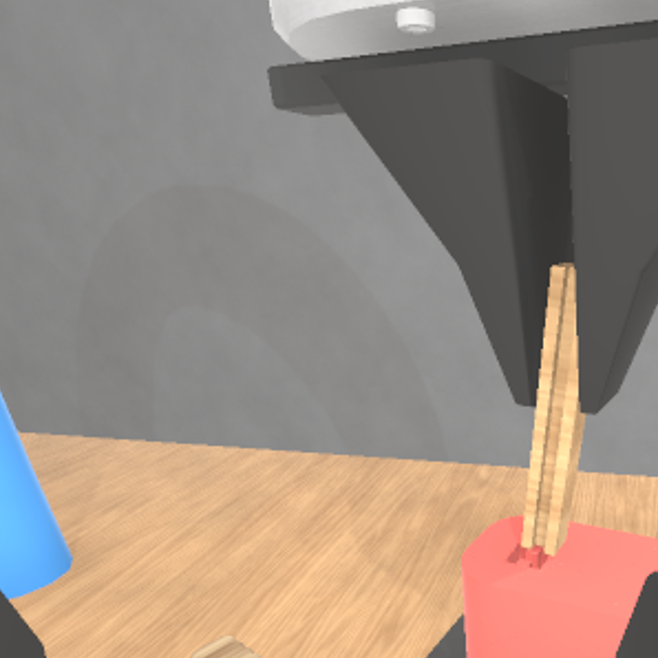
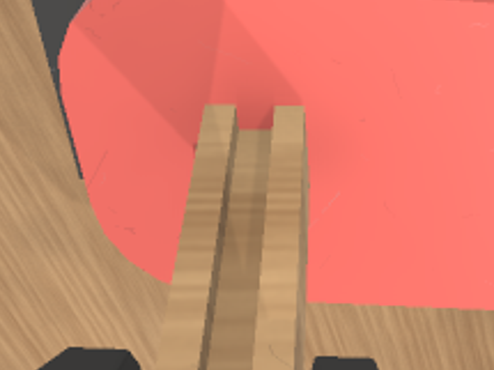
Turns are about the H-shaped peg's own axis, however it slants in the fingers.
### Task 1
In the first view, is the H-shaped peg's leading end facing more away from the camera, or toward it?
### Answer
away
